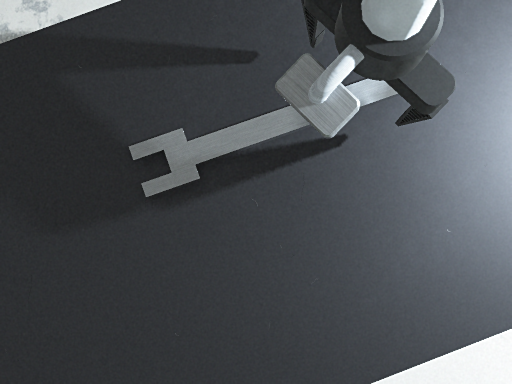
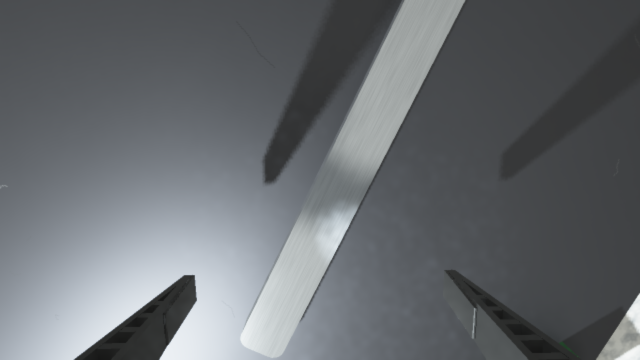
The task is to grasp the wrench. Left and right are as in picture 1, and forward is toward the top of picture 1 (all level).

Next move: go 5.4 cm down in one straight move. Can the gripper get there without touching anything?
No.
